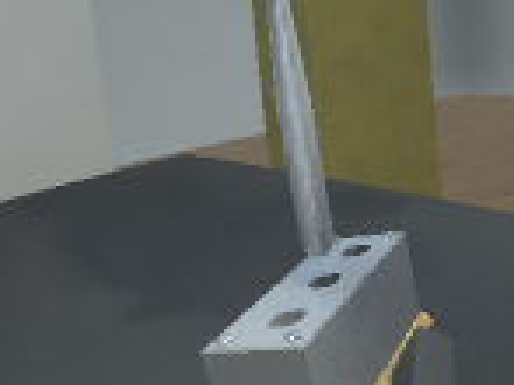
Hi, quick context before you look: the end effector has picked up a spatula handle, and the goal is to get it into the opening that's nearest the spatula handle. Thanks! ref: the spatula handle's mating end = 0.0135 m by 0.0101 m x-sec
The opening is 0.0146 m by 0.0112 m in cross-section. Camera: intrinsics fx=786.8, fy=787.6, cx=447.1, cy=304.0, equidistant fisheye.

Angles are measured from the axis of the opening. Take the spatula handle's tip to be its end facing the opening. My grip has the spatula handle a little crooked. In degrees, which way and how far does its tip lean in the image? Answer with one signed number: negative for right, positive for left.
2°
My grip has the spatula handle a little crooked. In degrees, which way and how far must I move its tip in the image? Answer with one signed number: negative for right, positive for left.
-2°
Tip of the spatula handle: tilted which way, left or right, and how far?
2° to the left
